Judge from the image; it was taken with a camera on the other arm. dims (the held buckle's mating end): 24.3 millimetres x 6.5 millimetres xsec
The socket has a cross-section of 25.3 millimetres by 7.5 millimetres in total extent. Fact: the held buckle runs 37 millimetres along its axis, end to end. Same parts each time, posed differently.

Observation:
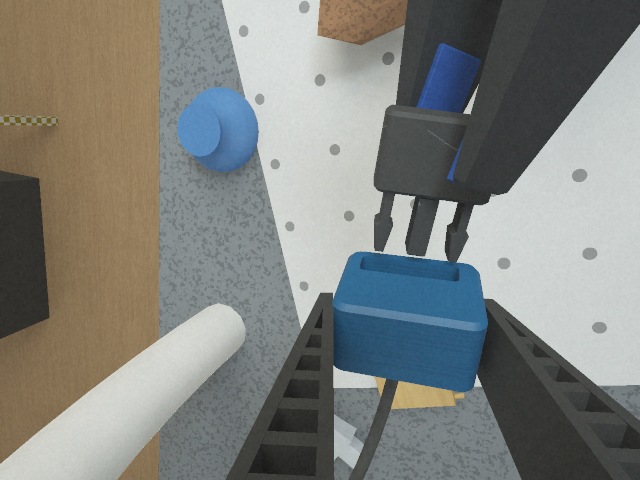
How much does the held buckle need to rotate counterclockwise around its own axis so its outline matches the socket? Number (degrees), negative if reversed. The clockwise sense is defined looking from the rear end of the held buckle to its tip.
-8
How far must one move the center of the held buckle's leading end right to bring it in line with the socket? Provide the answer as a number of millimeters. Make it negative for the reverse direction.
-0.9
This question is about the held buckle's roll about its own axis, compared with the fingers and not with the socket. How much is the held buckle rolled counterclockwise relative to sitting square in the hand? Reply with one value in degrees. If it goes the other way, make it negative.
-29
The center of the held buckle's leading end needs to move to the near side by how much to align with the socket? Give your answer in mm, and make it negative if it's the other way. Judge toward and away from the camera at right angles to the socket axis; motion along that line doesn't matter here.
+5.7
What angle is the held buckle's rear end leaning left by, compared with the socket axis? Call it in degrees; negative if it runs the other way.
-6
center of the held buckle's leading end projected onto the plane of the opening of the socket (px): (413, 258)
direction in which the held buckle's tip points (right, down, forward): [-0.10, 0.88, 0.47]

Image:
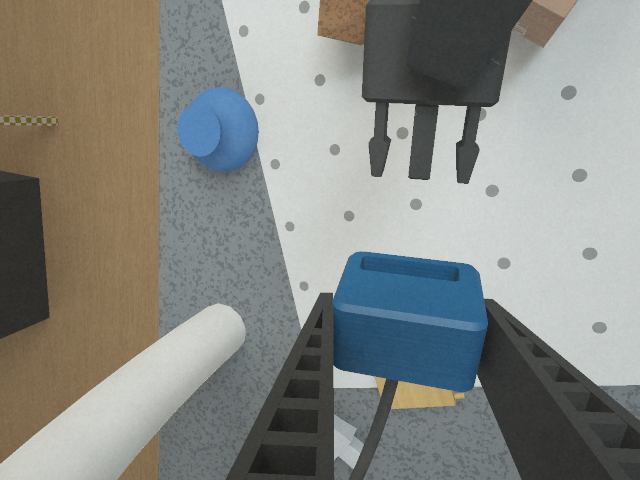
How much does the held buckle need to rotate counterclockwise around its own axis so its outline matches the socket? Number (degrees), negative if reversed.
0
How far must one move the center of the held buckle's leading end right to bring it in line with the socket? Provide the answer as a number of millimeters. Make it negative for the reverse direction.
0.0
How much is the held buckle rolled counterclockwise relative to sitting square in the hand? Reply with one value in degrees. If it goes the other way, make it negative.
0
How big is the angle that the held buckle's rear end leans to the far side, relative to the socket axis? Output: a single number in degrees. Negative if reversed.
0
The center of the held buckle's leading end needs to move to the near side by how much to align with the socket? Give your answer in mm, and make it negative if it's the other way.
0.0
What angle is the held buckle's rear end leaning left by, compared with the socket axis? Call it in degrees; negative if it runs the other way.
0
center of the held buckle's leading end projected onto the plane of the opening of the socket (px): (408, 268)
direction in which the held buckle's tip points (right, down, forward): [0.00, 0.89, 0.45]

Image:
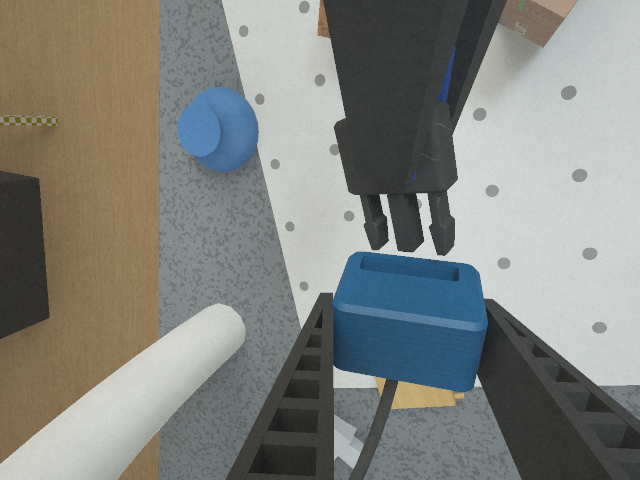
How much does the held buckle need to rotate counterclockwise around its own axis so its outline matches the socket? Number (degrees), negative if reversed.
+23
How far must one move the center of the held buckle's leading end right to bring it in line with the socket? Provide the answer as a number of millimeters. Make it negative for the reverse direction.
-0.1
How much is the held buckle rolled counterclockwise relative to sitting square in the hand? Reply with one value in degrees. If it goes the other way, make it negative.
+1
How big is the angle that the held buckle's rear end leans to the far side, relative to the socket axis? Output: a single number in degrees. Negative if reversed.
+1
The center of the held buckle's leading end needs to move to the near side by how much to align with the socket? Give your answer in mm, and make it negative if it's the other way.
+6.0
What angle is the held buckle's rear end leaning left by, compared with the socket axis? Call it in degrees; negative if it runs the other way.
+15
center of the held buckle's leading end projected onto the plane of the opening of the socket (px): (410, 257)
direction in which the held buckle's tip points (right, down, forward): [0.24, 0.90, 0.36]

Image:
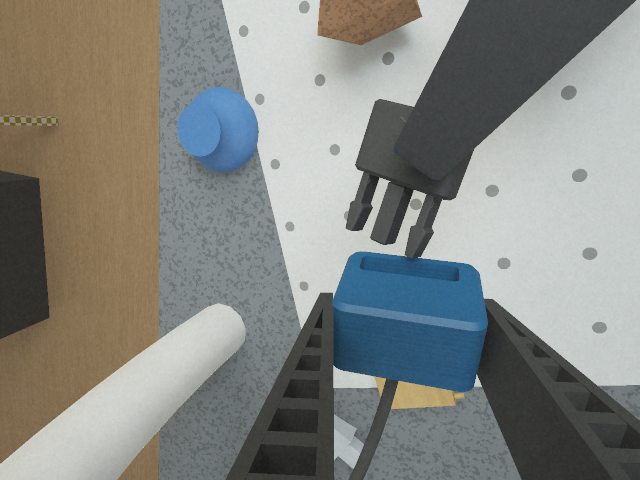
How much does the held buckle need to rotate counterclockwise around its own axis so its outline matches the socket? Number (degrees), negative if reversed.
+25
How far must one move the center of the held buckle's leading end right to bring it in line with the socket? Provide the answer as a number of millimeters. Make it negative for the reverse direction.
+7.7
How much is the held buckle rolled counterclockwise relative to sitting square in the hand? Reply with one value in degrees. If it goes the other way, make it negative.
-25
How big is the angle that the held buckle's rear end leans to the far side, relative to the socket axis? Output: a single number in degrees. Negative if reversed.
+15
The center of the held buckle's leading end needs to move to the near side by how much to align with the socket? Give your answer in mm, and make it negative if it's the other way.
+8.3
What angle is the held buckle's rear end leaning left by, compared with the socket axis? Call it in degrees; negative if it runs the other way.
-14
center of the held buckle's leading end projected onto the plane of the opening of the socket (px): (381, 250)
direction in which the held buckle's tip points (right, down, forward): [-0.28, 0.93, 0.25]

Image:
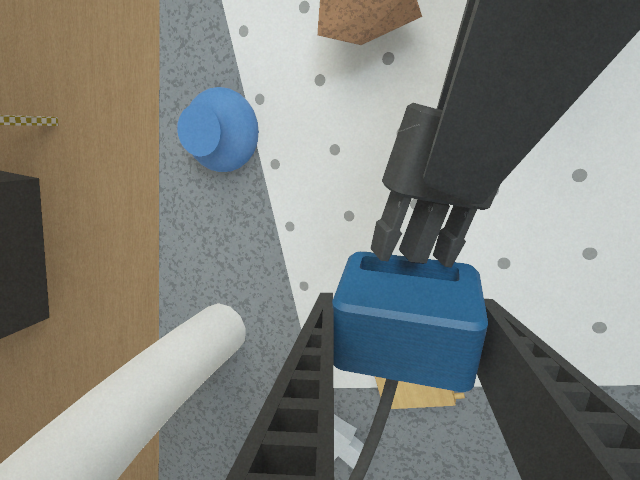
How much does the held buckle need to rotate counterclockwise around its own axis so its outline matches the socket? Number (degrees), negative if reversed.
-32
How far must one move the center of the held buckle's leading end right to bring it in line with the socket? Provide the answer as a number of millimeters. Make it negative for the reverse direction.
-0.4
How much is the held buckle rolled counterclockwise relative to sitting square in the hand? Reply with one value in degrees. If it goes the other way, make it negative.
+31
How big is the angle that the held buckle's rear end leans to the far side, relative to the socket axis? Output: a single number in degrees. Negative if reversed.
+7
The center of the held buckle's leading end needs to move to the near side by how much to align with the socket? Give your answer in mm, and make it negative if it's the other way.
0.0
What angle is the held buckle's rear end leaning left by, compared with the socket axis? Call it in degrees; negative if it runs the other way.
-14
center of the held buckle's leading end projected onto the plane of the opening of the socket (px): (410, 268)
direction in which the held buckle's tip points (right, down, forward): [-0.26, 0.89, 0.38]

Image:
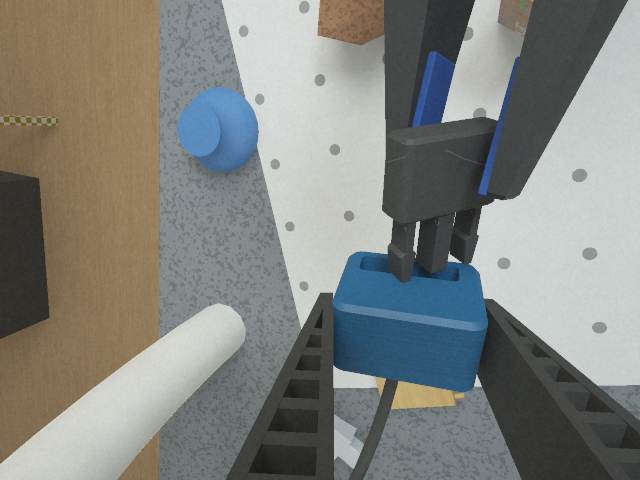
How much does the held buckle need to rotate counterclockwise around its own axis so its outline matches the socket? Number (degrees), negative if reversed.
-38
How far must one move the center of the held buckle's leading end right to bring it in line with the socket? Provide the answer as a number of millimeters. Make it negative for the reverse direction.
-5.4
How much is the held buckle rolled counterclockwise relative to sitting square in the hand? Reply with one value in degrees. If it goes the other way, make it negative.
-28
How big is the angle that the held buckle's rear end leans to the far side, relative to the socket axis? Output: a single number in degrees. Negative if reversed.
-3
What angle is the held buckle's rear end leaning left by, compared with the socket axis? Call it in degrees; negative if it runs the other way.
0
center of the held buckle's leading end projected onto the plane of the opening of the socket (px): (430, 268)
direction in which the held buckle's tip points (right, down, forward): [0.02, 0.87, 0.49]

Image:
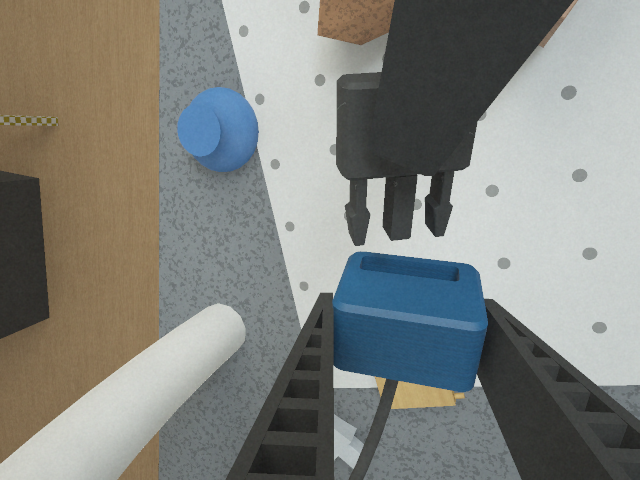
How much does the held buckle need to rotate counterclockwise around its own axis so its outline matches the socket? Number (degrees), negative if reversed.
-24
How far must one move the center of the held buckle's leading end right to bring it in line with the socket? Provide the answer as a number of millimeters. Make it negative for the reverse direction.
+4.0
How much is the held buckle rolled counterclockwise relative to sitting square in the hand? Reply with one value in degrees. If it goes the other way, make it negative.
+30
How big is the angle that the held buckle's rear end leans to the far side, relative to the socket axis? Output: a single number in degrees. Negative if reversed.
-6
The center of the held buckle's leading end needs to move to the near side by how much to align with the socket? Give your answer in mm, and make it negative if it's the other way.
-5.8
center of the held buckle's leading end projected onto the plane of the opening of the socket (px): (391, 277)
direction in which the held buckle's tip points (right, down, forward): [0.02, 0.85, 0.53]

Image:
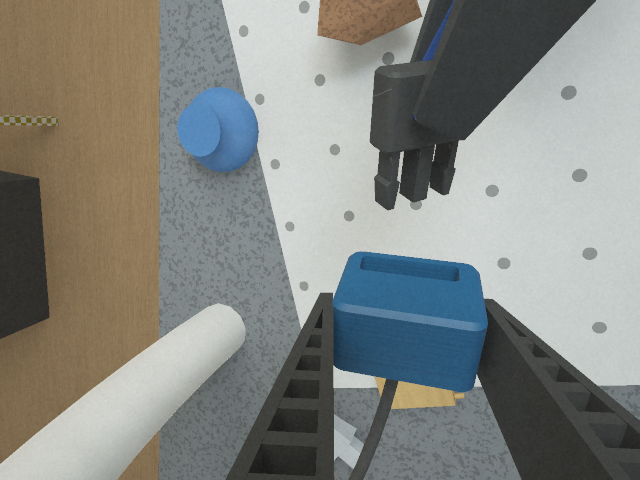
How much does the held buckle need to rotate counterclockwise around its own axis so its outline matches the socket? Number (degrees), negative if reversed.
-41
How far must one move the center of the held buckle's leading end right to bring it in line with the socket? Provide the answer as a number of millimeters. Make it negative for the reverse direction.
+1.1
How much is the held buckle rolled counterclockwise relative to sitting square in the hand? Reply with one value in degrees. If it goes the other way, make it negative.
+29
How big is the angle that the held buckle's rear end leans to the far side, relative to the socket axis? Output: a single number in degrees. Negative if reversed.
-6
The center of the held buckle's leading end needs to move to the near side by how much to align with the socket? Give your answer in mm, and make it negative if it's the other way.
+19.6
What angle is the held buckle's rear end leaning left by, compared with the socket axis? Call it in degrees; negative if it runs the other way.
-2
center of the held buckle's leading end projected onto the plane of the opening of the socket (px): (408, 235)
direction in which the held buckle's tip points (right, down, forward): [0.00, 0.84, 0.55]
